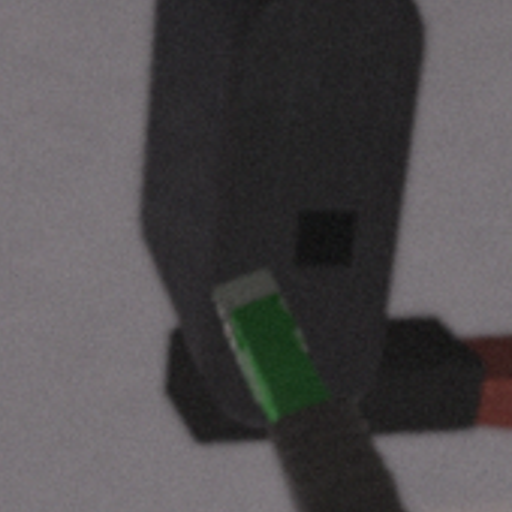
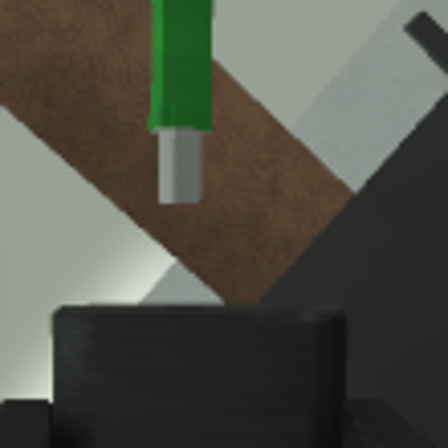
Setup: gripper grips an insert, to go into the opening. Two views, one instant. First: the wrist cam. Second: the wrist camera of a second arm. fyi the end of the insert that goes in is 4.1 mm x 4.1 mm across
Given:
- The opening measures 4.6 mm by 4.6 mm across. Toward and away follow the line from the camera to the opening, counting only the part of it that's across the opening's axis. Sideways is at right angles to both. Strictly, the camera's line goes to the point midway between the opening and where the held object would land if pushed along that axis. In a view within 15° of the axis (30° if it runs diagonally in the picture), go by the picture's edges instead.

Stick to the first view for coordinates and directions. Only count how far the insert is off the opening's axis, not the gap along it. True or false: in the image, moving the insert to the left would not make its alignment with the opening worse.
False
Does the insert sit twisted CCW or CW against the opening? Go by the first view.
It sits twisted 23° CCW.
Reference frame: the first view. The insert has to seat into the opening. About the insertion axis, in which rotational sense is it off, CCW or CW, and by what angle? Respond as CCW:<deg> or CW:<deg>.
CCW:23
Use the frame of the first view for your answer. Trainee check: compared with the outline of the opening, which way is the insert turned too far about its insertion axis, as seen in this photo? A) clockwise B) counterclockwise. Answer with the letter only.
B
